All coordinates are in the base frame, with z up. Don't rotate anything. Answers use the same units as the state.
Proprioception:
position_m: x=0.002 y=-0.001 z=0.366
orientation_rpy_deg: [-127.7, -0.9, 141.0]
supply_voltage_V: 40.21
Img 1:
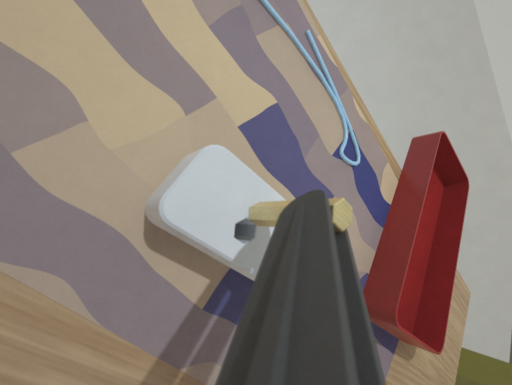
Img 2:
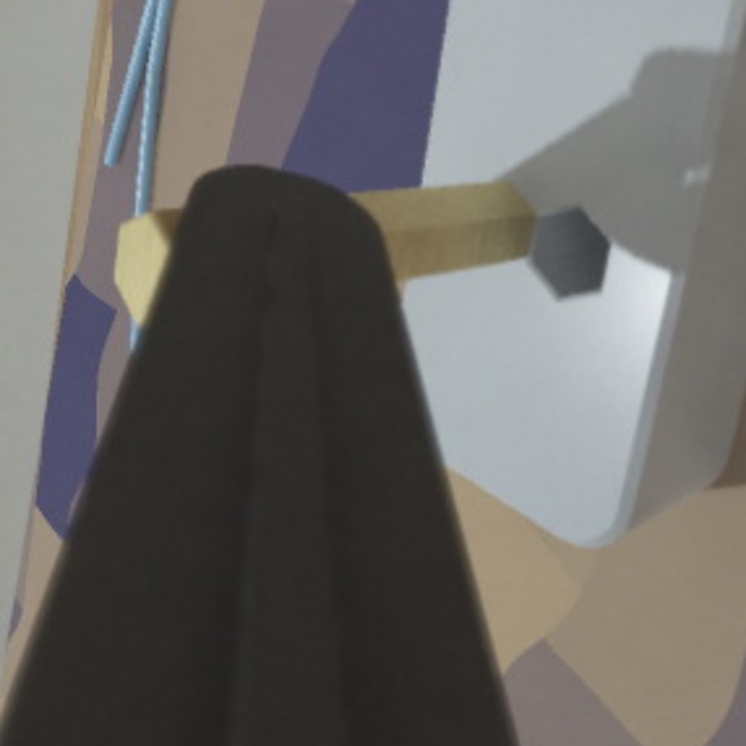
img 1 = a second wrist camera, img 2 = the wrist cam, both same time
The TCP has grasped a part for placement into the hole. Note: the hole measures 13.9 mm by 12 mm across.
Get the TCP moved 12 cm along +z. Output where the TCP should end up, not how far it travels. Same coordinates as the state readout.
x=0.002 y=-0.001 z=0.486

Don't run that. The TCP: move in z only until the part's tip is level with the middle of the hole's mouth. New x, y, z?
x=0.002 y=-0.001 z=0.366
